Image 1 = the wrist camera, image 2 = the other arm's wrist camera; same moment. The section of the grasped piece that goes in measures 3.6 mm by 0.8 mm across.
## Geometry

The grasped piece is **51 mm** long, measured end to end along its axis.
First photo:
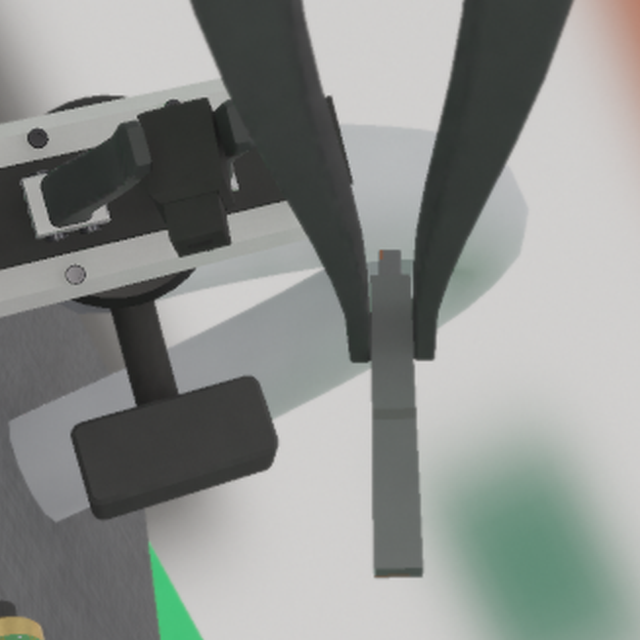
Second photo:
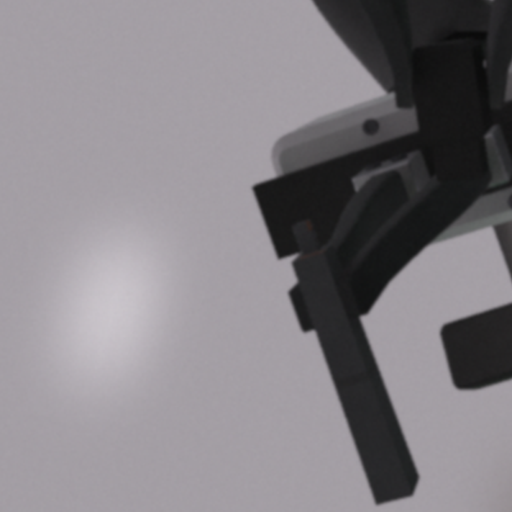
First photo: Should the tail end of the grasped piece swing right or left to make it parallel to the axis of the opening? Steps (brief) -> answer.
Leading end at (389, 250)
50 mm back along its center line: (398, 568)
If it were straight, that would be at (470, 558)
The difference has a component of 72.2 px left
At about 7.2 px/mm, that's 72.2 / 7.2 = 10.0 mm
Its tail end leans asin(10.0 / 50) = 12° that way, so its leading end points right
=> Right
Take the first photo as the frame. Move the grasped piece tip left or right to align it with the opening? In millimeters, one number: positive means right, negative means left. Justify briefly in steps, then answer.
Leading end at (389, 250), opening at (201, 244)
Gap along the axis ≈ 3.3 mm
Pushed straight in, it lands at (385, 233)
Its miss has a component of 181.5 px right
Scale that way ≈ 6.5 px/mm
Offset = 181.5 / 6.5 = 27.9 mm
=> -27.9
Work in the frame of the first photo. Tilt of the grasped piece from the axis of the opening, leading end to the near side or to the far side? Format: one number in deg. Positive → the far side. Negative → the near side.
-1
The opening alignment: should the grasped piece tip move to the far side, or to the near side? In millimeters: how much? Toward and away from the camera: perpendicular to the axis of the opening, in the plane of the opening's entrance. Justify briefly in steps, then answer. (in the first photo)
The first photo: leading end at (389, 250), opening at (201, 244)
The second photo: leading end at (301, 222), opening at (463, 176)
Let g be the gap along the axis, d the offset away from the first photo's camera, and s the offset to the right in the first photo
s ≈ 27.9 mm
In the first photo it looks 5.9 mm out along the axis: 0.86 g + 0.51 d - 0.05 s = 5.9
In the second photo it looks 3.9 mm out along the axis: 0.98 g + 0.21 d - 0.04 s = 3.9
Solving: g = 3.2 mm, d = 8.9 mm
=> 8.9 mm to the near side
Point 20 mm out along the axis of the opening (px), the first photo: (223, 362)
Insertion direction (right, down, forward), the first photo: [-0.22, -0.88, 0.43]
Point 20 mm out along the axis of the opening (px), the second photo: (479, 285)
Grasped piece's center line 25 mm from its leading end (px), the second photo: (349, 356)
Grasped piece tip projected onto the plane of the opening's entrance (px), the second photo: (298, 204)
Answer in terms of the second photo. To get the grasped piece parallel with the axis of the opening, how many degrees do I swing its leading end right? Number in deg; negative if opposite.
+11
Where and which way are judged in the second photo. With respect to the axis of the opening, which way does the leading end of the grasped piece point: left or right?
Left
